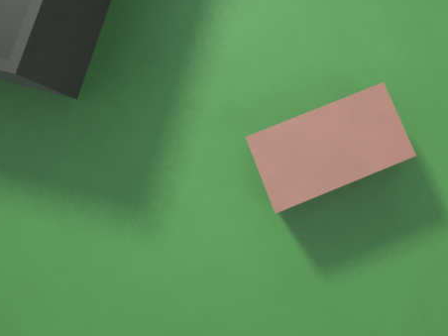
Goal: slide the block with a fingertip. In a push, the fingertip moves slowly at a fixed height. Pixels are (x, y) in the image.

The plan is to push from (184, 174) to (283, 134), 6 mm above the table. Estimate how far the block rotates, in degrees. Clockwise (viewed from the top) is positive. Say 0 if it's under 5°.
10
